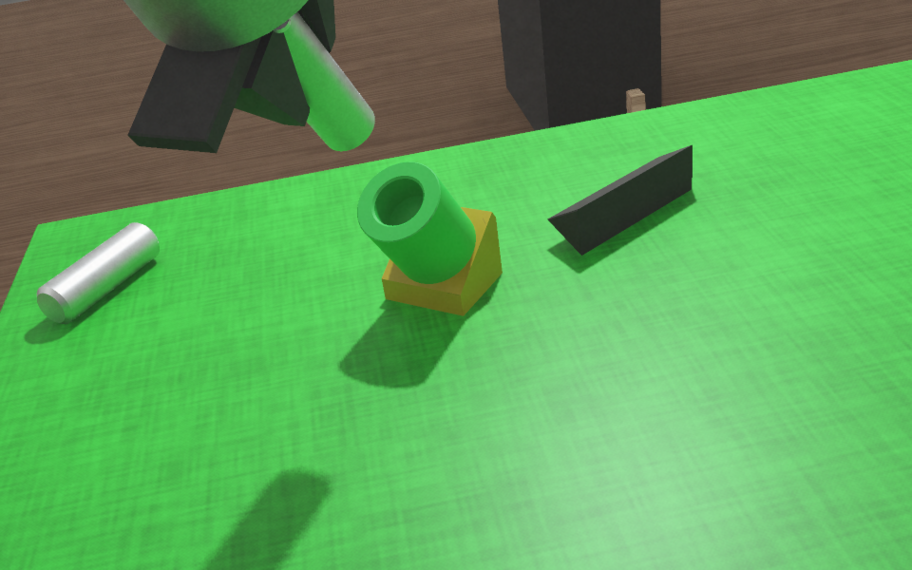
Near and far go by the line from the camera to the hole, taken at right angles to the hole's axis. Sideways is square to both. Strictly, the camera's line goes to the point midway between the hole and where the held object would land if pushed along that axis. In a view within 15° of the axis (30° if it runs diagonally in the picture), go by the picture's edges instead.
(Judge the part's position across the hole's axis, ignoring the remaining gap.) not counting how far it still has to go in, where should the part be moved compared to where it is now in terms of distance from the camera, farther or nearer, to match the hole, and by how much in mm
nearer, 0.9 mm
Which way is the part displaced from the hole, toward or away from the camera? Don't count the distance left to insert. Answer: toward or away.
away
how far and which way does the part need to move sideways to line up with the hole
3.7 mm left
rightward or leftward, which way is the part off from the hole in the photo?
rightward
